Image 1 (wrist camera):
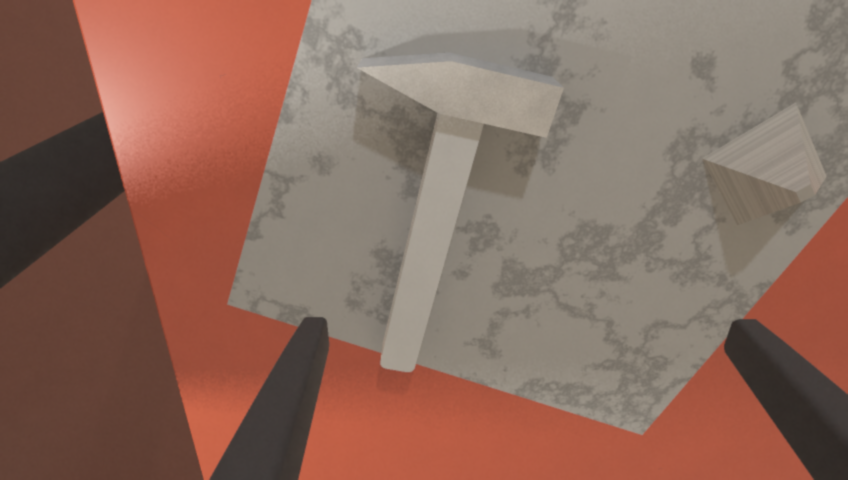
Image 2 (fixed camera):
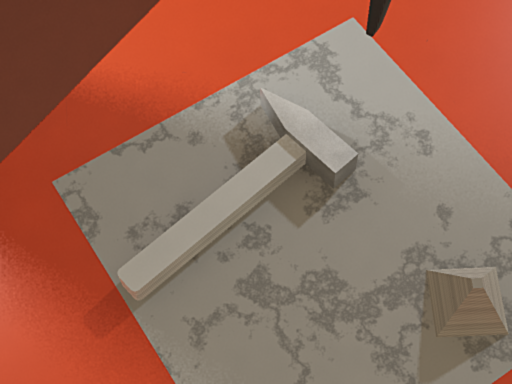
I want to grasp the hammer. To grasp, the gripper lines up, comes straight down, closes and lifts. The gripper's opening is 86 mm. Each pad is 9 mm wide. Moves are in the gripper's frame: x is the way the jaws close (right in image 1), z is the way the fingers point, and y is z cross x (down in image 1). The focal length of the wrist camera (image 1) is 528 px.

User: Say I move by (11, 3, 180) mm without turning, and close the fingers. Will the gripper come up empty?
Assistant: No.

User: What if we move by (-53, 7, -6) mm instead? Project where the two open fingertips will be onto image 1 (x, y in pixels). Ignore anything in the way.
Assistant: (78, 375) and (482, 377)

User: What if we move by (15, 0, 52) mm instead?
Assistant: (404, 223) and (689, 225)

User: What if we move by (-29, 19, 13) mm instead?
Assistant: (230, 357) and (568, 359)
